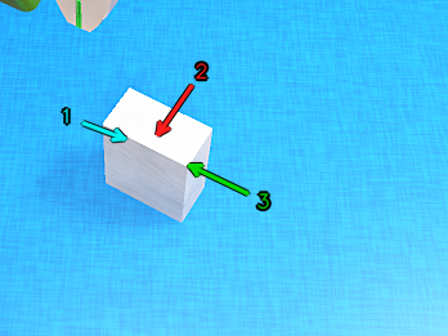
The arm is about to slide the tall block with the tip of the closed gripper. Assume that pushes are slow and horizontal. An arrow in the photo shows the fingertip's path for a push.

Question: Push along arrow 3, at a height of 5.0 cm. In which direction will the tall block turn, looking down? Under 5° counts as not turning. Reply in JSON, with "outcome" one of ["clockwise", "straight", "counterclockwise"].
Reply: {"outcome": "straight"}
